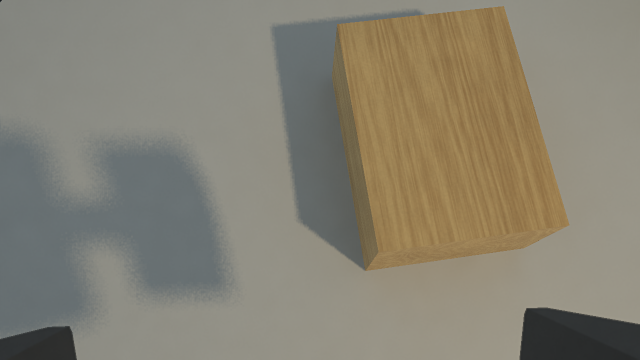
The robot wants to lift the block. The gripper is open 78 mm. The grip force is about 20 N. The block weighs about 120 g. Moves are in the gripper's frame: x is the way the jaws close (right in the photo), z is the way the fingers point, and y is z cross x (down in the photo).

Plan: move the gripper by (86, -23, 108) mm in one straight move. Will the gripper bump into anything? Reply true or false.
true

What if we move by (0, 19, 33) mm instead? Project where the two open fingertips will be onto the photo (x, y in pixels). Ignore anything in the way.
(141, 343) and (459, 330)

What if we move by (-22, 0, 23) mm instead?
(13, 293) and (378, 280)
